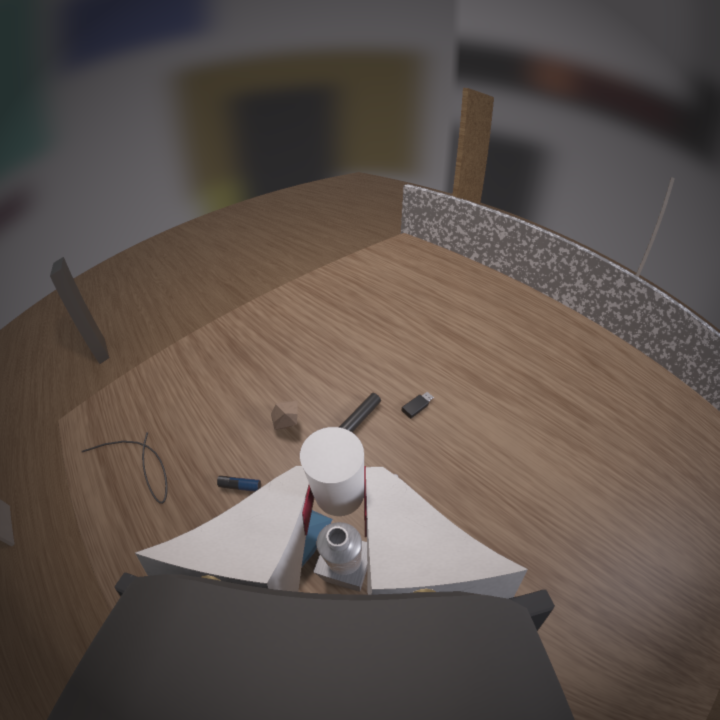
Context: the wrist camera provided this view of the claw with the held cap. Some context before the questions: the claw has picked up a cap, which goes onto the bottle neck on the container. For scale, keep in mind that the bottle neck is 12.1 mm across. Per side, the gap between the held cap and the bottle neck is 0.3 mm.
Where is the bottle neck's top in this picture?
[337, 536]
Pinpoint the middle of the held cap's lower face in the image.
[339, 493]
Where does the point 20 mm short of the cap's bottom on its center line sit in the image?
[334, 469]
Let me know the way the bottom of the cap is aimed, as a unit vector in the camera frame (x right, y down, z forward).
[0.01, 0.71, 0.71]
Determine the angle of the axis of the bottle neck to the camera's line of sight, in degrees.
14
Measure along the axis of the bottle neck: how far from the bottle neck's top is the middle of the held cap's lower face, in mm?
Hard to tell from nearly end-on: roughly 62 to 81 mm. A side view would settle it.
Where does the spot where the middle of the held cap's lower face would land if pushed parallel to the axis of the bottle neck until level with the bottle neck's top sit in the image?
[346, 537]
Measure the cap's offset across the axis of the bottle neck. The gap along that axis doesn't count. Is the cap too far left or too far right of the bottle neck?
right
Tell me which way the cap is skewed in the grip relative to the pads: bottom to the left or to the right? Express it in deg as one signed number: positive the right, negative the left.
1
